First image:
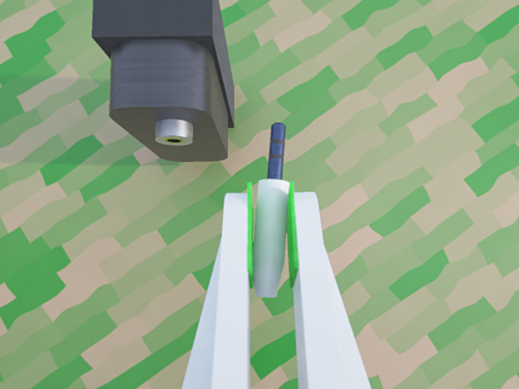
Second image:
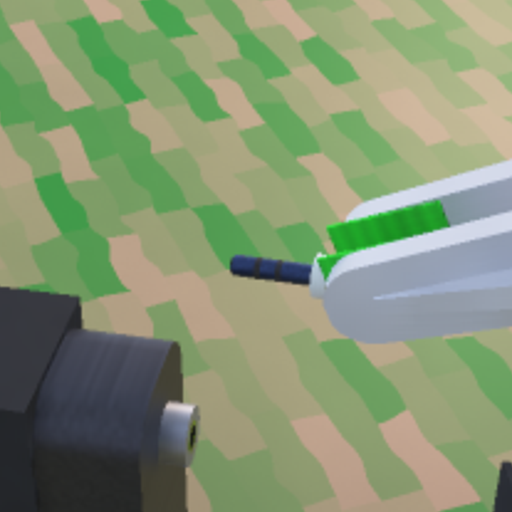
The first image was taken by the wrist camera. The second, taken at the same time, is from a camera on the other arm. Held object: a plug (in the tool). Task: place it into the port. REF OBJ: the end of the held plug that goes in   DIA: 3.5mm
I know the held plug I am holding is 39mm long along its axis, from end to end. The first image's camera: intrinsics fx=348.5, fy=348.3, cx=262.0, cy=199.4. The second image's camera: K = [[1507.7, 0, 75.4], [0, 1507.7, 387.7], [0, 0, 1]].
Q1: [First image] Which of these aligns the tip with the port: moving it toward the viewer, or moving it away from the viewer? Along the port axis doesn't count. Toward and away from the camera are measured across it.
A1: Away
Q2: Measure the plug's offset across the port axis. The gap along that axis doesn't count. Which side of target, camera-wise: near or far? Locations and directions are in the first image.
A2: Near.
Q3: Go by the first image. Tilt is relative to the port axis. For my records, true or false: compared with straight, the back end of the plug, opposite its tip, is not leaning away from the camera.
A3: True
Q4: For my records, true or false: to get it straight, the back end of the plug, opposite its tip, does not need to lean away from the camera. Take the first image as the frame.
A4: False
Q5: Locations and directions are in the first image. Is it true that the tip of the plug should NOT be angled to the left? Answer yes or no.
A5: no
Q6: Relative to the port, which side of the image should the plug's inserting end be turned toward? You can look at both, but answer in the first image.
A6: Left
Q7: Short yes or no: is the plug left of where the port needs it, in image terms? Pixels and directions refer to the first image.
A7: No
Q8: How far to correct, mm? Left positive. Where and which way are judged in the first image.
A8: 26.0 mm
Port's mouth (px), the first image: (174, 140)
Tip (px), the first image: (278, 124)
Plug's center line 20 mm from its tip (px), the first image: (272, 209)
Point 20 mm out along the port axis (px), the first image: (173, 214)
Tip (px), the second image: (231, 264)
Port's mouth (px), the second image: (192, 436)
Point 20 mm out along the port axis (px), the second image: (320, 455)
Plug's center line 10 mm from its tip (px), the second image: (291, 272)
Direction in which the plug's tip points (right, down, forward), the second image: [-0.92, -0.16, 0.36]
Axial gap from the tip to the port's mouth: 0.3 mm
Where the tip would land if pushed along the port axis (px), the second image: (230, 264)
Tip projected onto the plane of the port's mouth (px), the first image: (278, 123)
